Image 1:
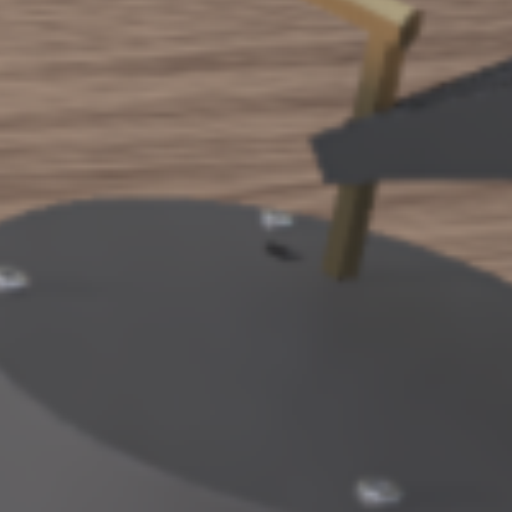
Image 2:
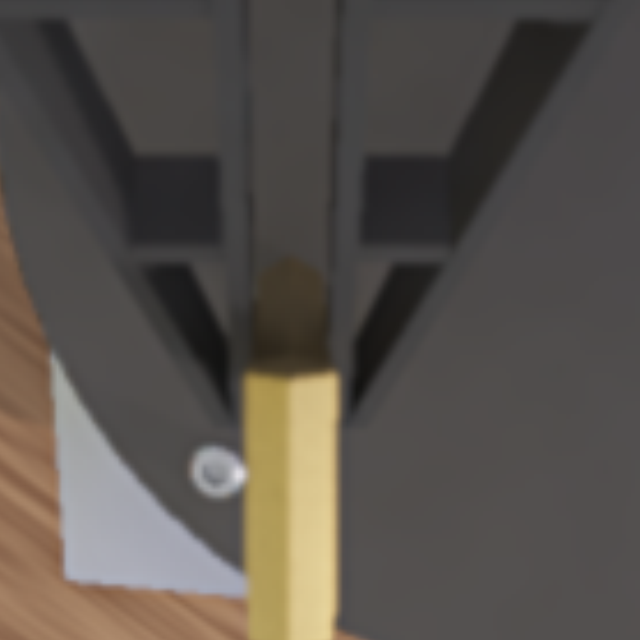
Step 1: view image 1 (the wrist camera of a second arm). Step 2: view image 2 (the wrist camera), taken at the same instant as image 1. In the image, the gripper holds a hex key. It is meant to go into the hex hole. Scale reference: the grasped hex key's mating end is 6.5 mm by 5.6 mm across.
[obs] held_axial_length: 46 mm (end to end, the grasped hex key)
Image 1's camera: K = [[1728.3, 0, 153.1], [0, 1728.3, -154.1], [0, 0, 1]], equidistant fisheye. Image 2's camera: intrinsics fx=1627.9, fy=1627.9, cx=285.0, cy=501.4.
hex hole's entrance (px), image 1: [284, 252]
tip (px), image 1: [340, 270]
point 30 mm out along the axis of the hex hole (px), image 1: [331, 68]
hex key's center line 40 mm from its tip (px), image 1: [388, 37]
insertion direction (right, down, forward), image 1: [-0.21, 0.97, 0.14]
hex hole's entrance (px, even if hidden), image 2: [307, 389]
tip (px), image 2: [291, 290]
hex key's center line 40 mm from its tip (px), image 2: [290, 407]
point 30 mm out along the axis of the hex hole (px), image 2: [223, 516]
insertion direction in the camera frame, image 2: [0.22, -0.38, 0.90]
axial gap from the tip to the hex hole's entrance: 0.08 cm
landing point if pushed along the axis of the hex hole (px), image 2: [292, 287]
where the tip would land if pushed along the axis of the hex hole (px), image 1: [339, 275]

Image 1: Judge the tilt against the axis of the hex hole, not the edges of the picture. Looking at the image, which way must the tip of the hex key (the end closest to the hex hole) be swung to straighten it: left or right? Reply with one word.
left

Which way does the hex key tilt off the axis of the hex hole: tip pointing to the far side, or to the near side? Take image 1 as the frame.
far side

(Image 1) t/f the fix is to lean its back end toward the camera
false

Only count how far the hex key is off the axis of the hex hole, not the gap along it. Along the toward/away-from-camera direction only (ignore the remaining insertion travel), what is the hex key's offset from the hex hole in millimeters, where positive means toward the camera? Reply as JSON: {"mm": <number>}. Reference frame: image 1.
{"mm": 3.8}

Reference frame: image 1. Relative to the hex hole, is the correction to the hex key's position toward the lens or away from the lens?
Away from the lens

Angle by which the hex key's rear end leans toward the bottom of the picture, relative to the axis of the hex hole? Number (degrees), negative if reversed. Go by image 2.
-5

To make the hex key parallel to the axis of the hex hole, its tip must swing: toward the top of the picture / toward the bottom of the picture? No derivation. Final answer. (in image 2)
up
